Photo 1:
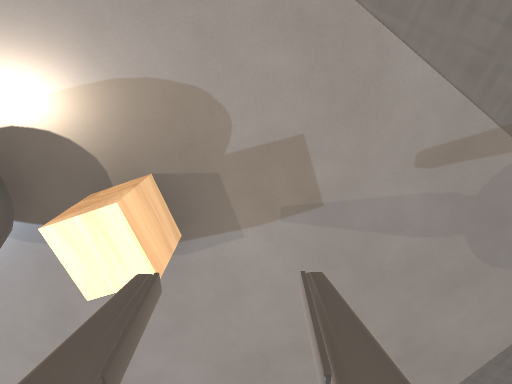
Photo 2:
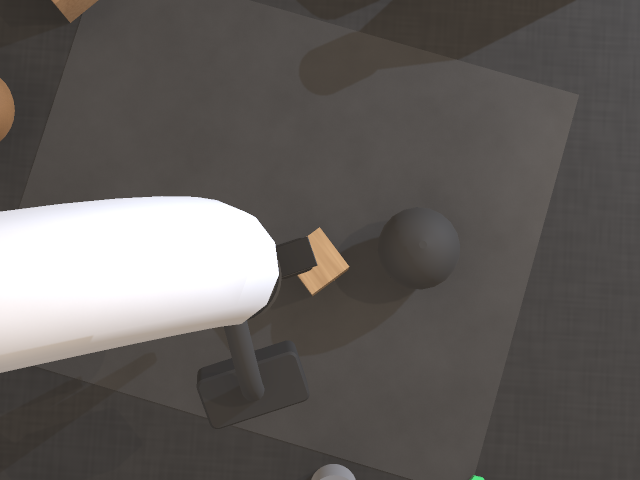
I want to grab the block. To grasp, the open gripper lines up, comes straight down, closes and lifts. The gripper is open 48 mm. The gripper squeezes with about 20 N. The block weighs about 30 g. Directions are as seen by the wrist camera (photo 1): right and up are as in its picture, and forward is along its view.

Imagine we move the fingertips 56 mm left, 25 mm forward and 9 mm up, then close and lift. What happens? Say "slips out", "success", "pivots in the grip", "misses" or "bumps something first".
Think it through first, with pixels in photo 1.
Open fingertips: (51, 242) and (162, 241)
Their height above the table: 30 mm
Way in: clear.
The fingers overlap it by 7 mm from their tips.
Width at the pads: 38 mm
Once gripped, the pads press on it about 15° from head-on.
Weight: about 30 g
Center of mass: (121, 232), 2 mm horizontally from the middle of where it's gripped
The pads can hold that.
Answer: success
